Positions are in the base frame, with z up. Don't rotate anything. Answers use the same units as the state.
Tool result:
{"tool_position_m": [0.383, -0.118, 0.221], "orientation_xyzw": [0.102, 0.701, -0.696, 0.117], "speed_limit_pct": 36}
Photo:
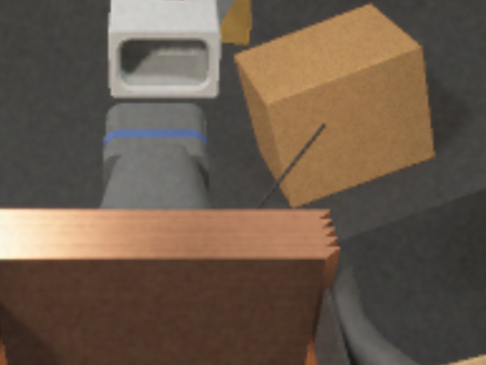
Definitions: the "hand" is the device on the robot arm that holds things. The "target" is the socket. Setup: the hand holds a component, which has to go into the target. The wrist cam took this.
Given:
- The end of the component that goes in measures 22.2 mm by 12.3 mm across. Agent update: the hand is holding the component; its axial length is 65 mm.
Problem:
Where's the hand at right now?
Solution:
[0.383, -0.118, 0.221]

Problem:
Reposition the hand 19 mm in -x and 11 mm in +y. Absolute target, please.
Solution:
[0.364, -0.107, 0.221]
